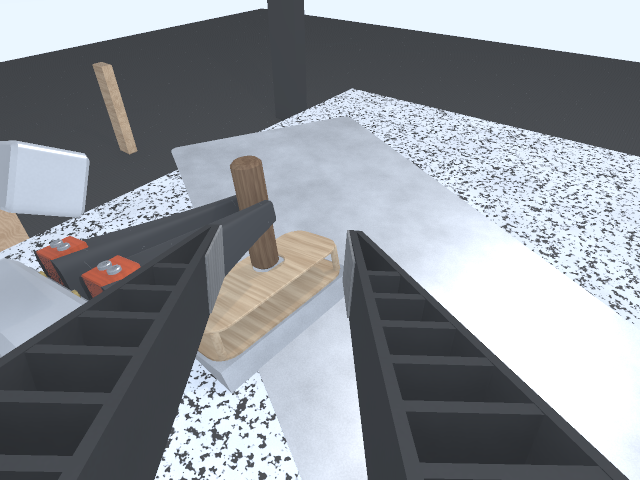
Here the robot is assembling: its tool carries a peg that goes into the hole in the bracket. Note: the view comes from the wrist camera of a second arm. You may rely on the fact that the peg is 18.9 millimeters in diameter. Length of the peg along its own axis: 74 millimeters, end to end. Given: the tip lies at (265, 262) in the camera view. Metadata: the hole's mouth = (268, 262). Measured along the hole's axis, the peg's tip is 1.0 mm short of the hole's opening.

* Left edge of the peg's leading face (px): (254, 265)
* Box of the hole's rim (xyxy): [252, 253, 283, 271]
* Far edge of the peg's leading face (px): (264, 257)
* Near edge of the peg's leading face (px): (267, 268)
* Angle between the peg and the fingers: 90°
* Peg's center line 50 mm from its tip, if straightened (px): (247, 196)
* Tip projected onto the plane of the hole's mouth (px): (265, 264)
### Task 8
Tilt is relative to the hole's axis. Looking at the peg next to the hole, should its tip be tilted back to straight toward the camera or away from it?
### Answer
Its tip should be tilted back toward the camera.
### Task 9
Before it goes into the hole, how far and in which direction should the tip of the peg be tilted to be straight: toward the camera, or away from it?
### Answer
4° toward the camera
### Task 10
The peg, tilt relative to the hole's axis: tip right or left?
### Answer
Left
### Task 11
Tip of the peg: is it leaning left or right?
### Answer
Left.
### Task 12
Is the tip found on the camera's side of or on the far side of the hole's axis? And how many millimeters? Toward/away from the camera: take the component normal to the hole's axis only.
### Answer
Camera's side, 1.3 mm
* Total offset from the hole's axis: 2.2 mm
